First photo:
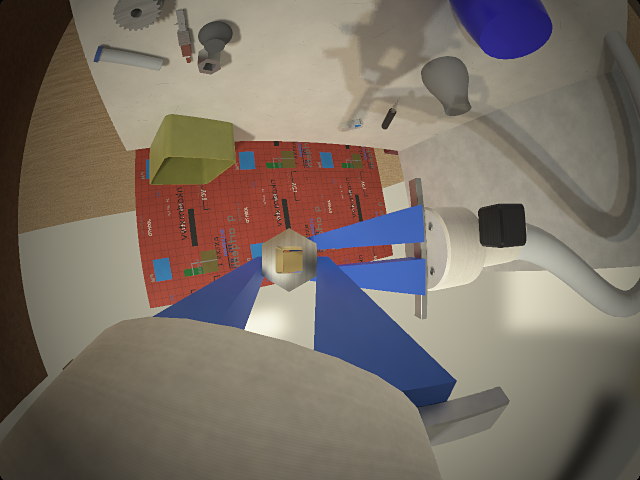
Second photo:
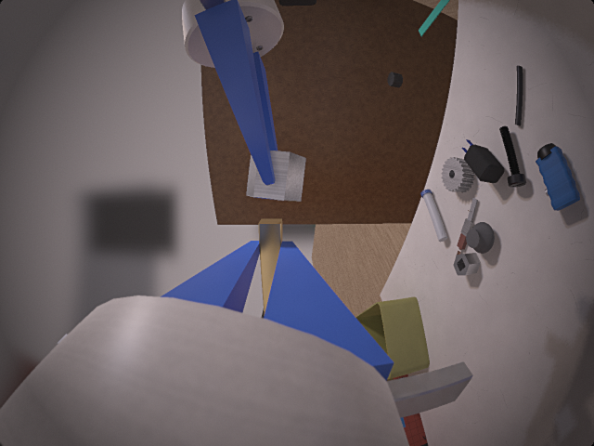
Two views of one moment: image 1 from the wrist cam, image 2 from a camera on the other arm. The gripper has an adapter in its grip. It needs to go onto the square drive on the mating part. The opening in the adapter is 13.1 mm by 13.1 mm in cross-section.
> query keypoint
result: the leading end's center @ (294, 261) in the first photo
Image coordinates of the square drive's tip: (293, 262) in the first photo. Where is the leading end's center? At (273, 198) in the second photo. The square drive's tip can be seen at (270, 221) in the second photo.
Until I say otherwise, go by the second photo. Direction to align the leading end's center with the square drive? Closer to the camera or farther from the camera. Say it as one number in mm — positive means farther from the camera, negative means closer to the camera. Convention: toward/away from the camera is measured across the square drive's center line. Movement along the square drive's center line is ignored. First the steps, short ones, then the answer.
Leading end at (273, 198), square drive at (270, 221)
Gap along the axis ≈ 13.2 mm
Pushed straight on, it lands at (273, 221)
Its miss has a component of 0.3 px closer to the camera
Scale that way ≈ 0.41 px/mm
Offset = 0.3 / 0.41 = 0.7 mm
Answer: 0.7

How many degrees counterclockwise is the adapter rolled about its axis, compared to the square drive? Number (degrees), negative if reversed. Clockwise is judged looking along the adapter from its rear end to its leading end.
-4

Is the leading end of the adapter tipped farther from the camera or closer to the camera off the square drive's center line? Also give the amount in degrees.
6° closer

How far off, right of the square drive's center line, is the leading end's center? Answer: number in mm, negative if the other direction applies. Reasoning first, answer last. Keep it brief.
Leading end at (273, 198), square drive at (270, 221)
Gap along the axis ≈ 13.2 mm
Pushed straight on, it lands at (273, 221)
Its miss has a component of 2.8 px right
Scale that way ≈ 1.75 px/mm
Offset = 2.8 / 1.75 = 1.6 mm
Answer: 1.6

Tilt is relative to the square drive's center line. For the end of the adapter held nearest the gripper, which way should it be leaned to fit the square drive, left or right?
left

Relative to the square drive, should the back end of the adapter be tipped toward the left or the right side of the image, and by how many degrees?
Toward the left side, 7 degrees
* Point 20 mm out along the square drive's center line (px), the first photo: (293, 265)
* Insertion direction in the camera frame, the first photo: [-0.12, 0.00, 0.99]
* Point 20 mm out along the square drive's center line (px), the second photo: (269, 186)
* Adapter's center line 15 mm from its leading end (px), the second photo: (276, 171)
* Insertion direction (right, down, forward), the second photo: [0.00, 0.97, 0.24]
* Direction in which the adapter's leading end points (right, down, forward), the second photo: [-0.12, 0.98, 0.13]
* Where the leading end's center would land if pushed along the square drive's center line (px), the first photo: (293, 259)
